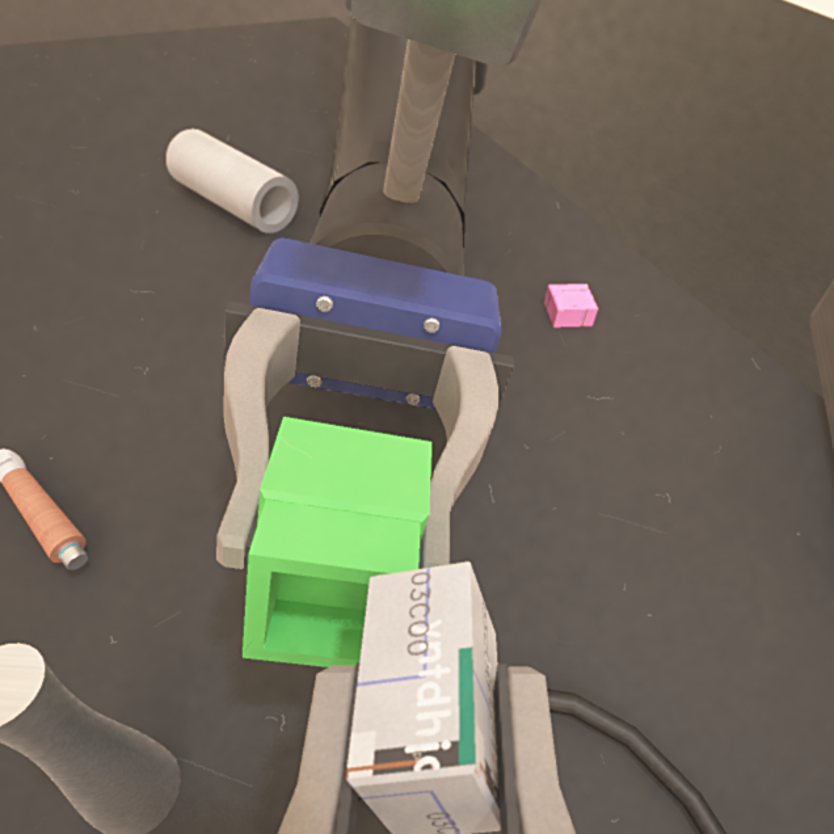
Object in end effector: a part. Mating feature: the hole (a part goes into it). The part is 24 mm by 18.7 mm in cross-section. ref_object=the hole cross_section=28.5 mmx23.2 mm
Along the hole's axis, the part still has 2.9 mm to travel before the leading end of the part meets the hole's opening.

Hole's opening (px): (324,620)
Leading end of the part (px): (436,603)
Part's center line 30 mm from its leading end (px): (432,776)
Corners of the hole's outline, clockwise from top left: (271,571), (391,587), (369,661), (263,649)
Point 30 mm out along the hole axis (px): (295,783)
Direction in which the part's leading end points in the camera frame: [-0.01, -0.60, 0.80]
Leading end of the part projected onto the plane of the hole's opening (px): (436,590)

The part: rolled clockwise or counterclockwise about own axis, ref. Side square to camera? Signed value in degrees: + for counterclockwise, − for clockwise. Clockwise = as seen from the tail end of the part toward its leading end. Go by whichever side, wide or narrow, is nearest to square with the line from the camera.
15

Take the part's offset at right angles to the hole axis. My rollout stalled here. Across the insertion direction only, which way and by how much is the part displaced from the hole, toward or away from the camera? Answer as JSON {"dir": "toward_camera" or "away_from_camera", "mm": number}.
{"dir": "toward_camera", "mm": 13.0}

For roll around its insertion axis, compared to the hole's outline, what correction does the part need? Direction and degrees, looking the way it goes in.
Clockwise 27°

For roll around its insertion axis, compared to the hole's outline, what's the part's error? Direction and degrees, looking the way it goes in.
Counterclockwise 27°

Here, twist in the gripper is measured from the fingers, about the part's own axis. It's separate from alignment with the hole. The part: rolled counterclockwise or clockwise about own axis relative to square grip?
Counterclockwise

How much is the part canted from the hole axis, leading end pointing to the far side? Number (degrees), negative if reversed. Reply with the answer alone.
0
